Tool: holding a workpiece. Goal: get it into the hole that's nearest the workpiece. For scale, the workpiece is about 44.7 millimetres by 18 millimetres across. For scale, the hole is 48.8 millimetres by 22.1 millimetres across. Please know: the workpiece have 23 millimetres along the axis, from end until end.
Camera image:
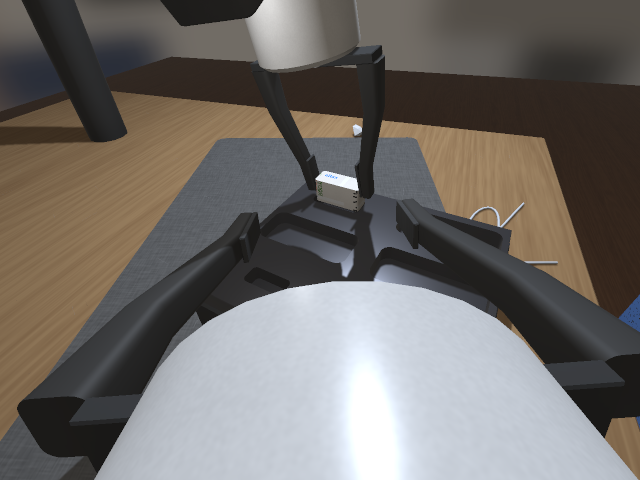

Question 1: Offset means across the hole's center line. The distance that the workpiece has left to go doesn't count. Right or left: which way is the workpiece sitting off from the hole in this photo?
right
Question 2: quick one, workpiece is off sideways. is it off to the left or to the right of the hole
to the right
